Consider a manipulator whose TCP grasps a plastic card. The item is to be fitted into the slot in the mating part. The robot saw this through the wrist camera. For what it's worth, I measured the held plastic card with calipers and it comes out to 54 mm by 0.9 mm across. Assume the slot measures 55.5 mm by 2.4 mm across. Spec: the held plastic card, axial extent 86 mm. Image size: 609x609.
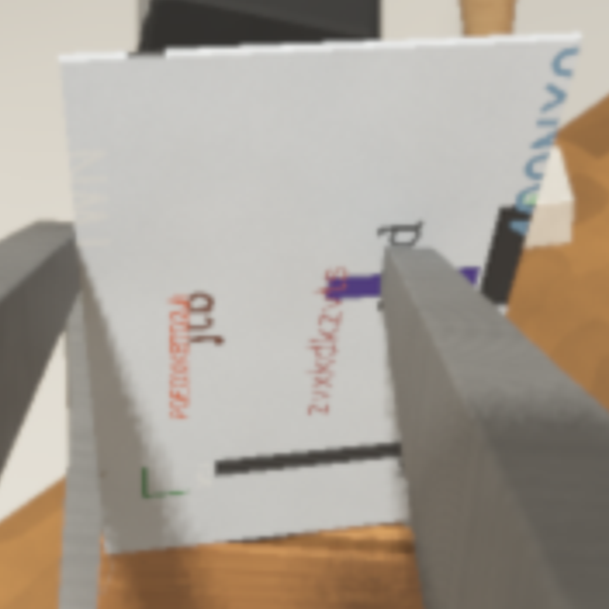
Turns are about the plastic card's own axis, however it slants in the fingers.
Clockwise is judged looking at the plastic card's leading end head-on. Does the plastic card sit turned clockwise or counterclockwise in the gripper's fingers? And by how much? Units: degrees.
clockwise, 12 degrees
